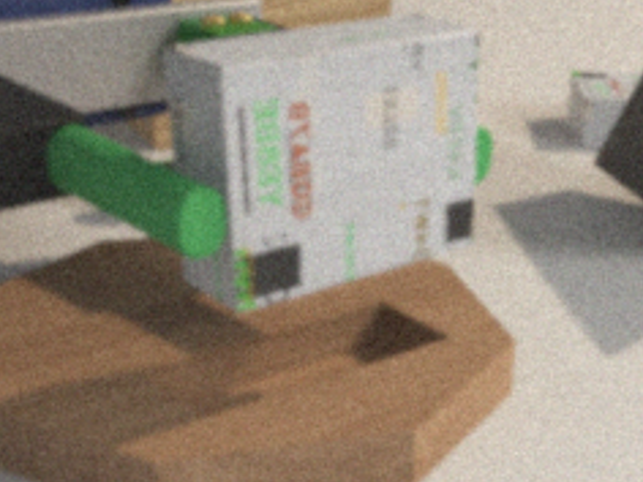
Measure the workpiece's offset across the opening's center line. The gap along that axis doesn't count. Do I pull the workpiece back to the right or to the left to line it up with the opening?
left
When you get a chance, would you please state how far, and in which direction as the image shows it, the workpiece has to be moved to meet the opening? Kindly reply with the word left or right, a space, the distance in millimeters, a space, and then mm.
left 6.7 mm
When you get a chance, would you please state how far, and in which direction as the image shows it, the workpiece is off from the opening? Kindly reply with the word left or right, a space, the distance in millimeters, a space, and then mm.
right 6.7 mm
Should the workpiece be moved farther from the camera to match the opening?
Yes
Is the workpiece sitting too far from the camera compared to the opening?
No
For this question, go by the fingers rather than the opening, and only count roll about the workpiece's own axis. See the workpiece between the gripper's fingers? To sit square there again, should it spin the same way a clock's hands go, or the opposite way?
It should spin the opposite way to a clock's hands, by 4°.
